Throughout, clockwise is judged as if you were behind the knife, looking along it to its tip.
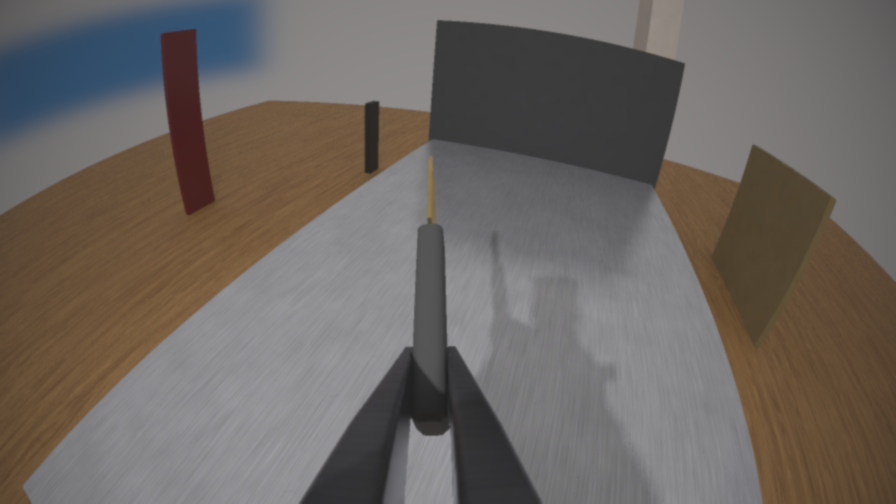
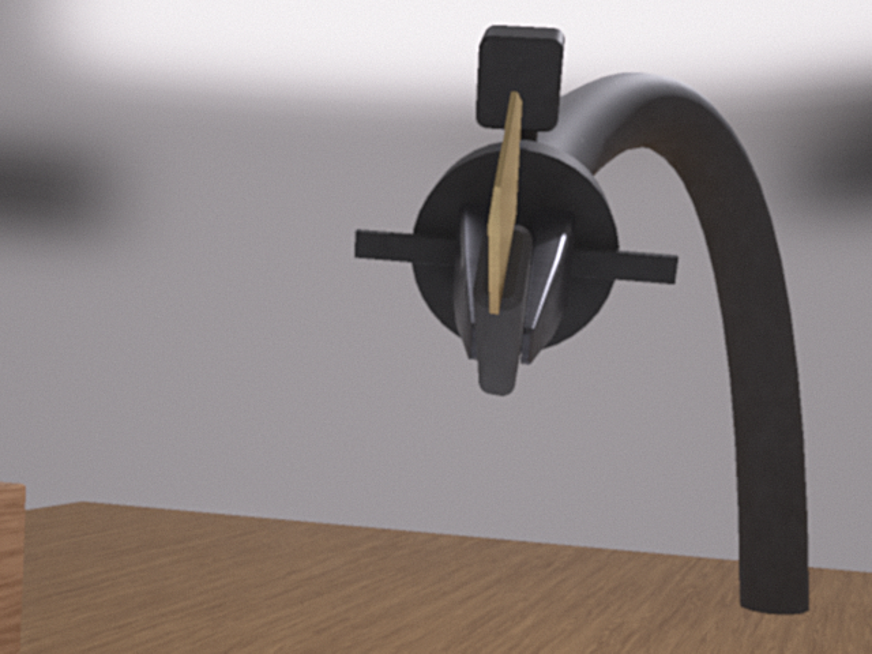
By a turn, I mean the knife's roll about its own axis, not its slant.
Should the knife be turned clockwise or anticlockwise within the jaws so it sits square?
Clockwise
